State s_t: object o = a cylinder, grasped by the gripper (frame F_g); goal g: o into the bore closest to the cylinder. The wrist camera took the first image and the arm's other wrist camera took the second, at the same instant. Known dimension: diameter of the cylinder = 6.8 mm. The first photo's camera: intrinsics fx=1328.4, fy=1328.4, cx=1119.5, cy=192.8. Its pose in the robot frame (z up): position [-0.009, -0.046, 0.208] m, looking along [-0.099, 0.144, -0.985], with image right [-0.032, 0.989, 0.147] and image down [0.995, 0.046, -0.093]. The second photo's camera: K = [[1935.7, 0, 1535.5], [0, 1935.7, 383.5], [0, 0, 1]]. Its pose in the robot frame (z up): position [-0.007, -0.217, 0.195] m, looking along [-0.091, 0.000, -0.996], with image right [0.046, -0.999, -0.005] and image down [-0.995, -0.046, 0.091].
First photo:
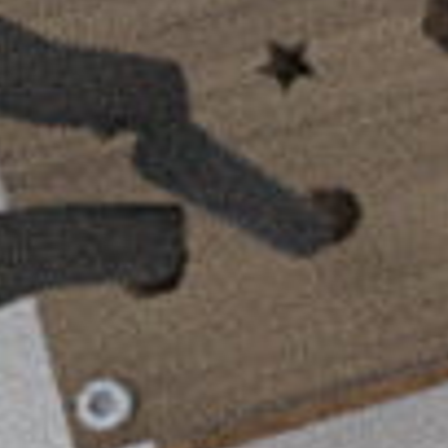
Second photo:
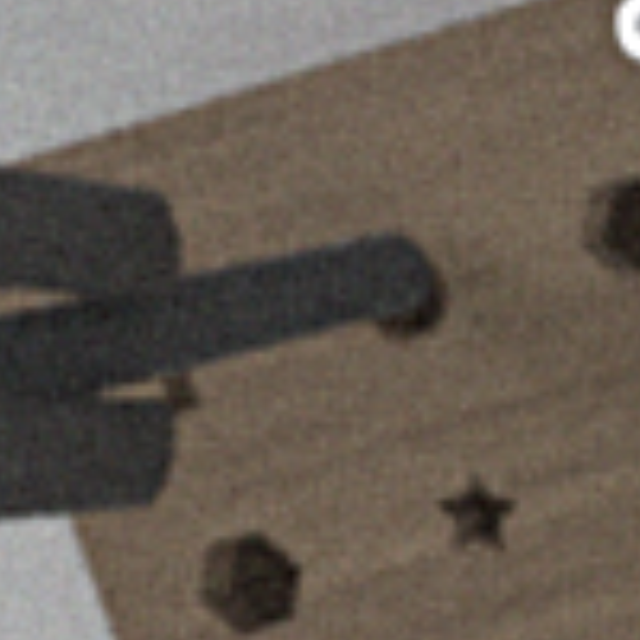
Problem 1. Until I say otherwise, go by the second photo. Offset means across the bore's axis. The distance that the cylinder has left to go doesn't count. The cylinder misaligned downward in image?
No
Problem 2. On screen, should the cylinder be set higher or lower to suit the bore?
lower
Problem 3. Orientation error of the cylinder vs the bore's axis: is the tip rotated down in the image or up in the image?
up
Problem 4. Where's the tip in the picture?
[398, 270]
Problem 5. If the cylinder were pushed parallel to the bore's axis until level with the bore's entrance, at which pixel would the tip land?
[419, 269]
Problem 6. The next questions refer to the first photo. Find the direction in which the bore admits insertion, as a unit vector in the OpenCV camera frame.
[-0.15, 0.09, 0.98]
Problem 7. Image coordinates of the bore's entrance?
[329, 214]
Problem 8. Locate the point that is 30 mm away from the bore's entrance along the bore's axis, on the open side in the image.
[199, 191]
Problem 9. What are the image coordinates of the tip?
[301, 231]
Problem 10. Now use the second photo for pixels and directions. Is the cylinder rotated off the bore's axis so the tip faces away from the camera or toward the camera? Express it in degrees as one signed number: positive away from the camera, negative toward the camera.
-7.0
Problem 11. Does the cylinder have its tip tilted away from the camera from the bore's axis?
no
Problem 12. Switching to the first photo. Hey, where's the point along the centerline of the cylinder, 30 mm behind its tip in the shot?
[204, 172]
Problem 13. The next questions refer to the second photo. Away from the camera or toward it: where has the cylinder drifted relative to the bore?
Toward it
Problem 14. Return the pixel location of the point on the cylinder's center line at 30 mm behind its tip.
[97, 343]
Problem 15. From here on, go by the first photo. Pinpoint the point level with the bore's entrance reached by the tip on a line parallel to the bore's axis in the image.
[313, 233]
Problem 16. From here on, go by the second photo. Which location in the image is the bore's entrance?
[400, 297]
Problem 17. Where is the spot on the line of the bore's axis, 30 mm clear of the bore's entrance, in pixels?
[146, 317]
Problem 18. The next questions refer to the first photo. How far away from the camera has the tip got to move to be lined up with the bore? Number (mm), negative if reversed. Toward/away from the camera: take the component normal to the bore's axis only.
-1
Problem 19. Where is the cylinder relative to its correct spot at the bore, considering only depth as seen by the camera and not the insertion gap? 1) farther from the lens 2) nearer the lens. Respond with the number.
1
